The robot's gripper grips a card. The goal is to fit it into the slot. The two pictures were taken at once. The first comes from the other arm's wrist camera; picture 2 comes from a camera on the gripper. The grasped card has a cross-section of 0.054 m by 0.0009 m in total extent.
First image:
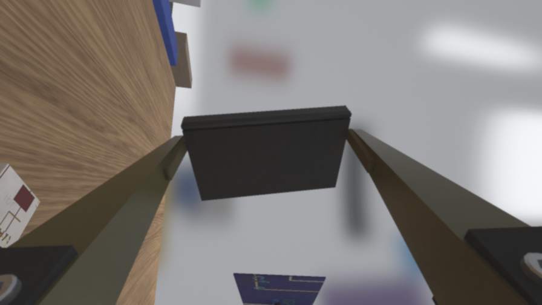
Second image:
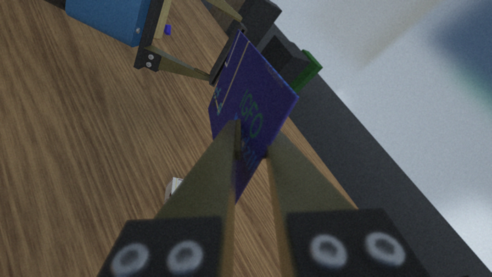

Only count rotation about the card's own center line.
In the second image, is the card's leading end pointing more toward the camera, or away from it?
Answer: Away

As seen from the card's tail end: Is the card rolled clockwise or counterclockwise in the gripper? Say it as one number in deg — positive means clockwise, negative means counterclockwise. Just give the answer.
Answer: 27
